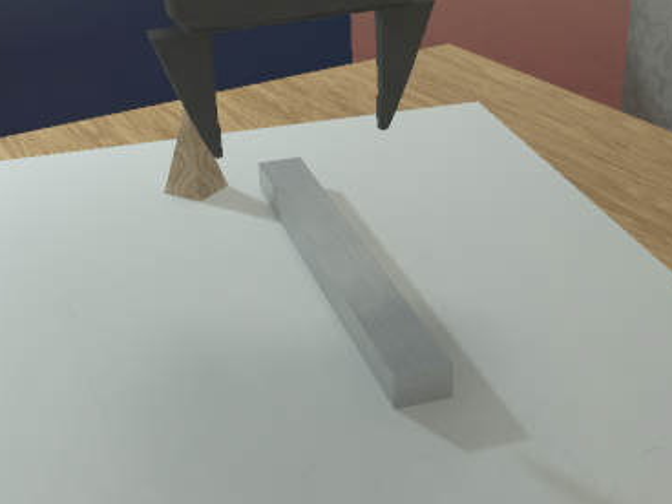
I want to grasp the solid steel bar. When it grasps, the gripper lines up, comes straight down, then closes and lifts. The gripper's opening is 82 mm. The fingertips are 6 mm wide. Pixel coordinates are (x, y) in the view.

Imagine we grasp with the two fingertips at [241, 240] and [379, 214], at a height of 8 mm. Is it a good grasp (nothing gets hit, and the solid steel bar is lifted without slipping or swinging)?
No.
